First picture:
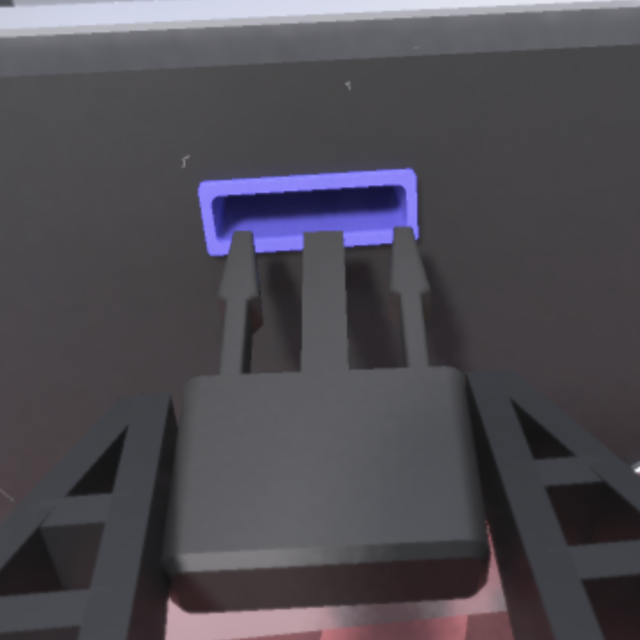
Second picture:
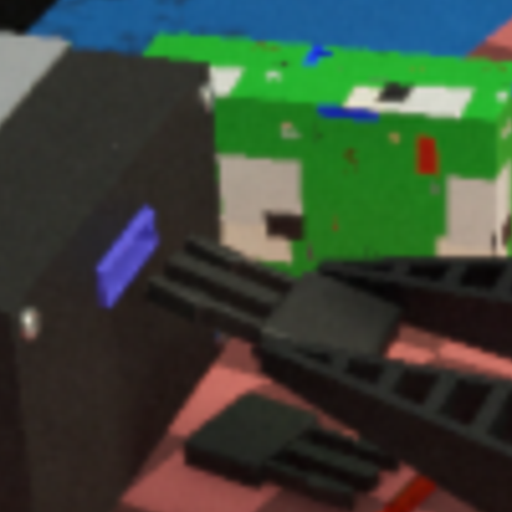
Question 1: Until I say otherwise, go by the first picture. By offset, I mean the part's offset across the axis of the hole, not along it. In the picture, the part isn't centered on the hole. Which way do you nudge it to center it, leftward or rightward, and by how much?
Leftward, 1.3 mm

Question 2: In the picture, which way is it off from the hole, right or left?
right

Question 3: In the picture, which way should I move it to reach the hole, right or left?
left

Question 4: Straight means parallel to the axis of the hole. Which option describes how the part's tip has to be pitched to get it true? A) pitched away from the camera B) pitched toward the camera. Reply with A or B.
A

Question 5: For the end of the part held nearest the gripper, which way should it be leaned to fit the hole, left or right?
right

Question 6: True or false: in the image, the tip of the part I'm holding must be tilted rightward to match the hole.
False

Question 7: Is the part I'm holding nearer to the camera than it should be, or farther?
It's farther than it should be.
